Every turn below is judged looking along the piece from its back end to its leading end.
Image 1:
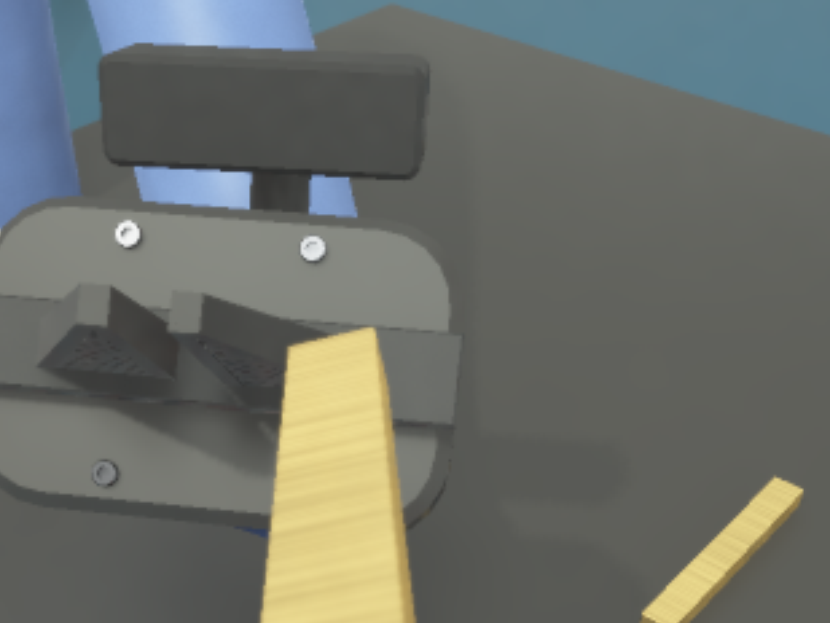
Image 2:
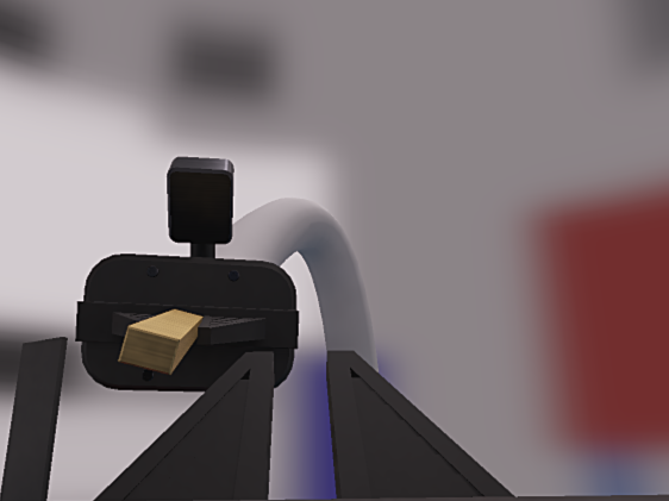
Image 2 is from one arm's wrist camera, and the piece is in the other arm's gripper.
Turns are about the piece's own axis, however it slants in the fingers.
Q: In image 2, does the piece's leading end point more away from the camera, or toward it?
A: toward

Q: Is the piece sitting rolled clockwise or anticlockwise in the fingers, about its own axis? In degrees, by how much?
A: 12.8 degrees anticlockwise
